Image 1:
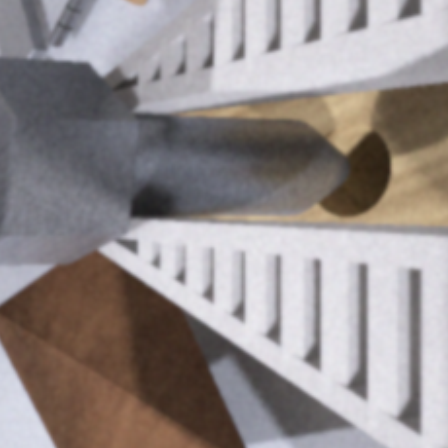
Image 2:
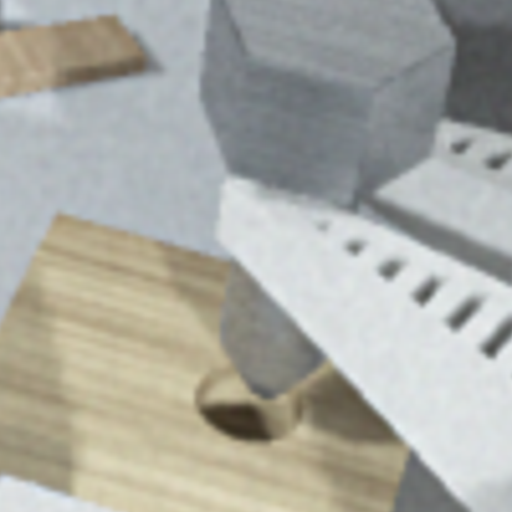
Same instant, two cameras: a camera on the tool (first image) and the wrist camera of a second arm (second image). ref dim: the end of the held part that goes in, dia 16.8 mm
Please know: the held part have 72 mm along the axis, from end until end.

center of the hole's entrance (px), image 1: (347,170)
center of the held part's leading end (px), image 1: (333,168)
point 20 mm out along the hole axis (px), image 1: (259,162)
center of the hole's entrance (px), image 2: (249,402)
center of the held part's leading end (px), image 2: (266,383)
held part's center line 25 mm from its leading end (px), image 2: (288,267)
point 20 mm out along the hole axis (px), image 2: (270,308)
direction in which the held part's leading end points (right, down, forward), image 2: [0.00, 0.60, 0.80]
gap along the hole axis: 5.7 mm
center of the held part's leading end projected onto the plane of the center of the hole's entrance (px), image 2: (260,409)
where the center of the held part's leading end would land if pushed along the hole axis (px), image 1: (358,170)
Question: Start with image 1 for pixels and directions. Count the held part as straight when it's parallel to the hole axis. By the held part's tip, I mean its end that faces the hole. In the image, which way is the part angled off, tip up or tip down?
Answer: Tip up
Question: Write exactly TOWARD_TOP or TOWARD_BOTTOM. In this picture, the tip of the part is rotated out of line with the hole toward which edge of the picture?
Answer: TOWARD_TOP
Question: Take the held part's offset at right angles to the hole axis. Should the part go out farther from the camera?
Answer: Yes
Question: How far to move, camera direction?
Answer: 2.2 mm away from the camera.
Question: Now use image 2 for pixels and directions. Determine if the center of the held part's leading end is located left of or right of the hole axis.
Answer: right
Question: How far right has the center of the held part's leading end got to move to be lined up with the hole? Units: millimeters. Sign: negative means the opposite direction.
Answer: -2.0
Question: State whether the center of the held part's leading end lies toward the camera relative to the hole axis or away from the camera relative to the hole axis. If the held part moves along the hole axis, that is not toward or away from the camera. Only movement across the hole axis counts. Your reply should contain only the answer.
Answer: toward
